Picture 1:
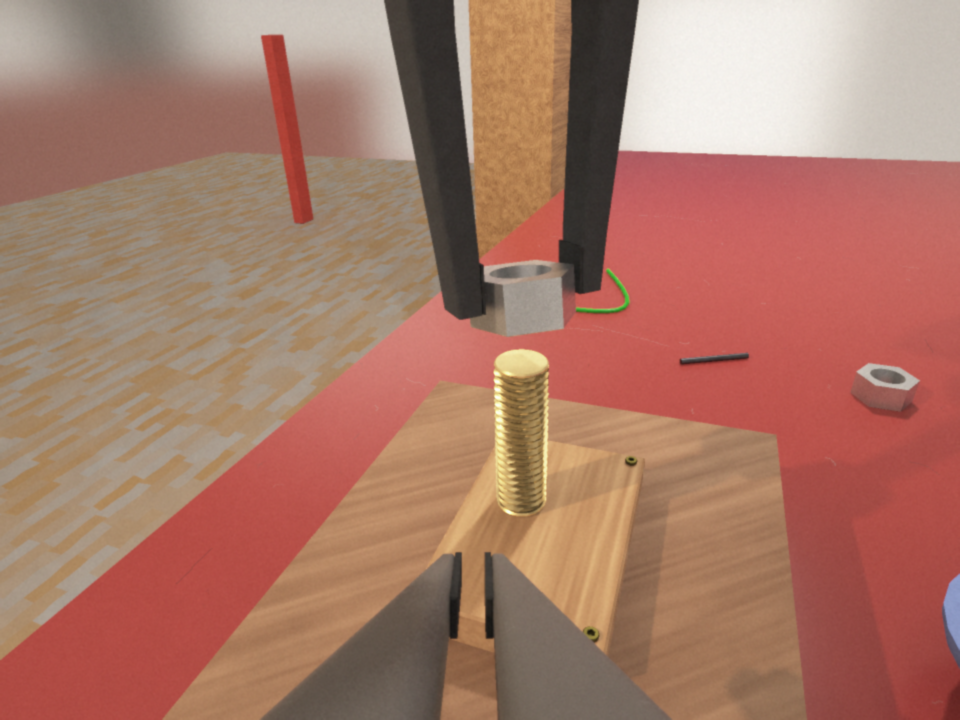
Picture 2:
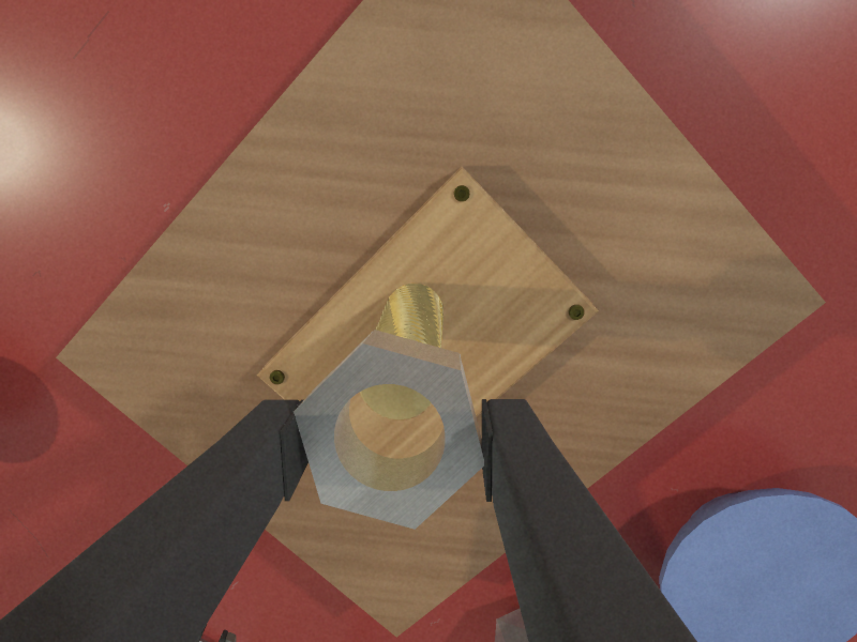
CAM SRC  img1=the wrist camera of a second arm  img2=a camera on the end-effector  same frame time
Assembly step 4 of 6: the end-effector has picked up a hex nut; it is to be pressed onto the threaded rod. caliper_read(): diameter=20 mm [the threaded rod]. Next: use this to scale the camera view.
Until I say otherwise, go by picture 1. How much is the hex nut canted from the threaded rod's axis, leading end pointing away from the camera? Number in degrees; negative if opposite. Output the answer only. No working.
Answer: -8
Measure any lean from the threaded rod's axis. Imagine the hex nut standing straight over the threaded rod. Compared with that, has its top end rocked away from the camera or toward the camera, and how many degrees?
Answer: Away from the camera, 8 degrees.
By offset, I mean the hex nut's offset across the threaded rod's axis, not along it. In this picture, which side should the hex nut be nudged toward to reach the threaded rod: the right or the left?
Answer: It should be nudged toward the left.
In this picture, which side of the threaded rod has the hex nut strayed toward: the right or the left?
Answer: It has strayed toward the right.
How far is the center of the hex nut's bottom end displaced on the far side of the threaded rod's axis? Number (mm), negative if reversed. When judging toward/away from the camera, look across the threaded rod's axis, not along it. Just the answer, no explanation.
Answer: 1.0
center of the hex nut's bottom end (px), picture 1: (524, 320)
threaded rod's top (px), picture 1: (521, 361)
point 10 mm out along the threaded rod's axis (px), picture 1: (521, 336)
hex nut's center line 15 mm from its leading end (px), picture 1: (520, 277)
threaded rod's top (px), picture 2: (398, 385)
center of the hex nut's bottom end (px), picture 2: (397, 412)
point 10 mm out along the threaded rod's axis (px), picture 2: (394, 402)
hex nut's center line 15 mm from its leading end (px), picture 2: (390, 434)
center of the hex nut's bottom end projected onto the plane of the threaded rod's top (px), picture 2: (403, 383)
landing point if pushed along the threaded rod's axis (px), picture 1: (523, 360)
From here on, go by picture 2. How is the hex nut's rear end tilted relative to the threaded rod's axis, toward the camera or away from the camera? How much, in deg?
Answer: toward, 9 deg
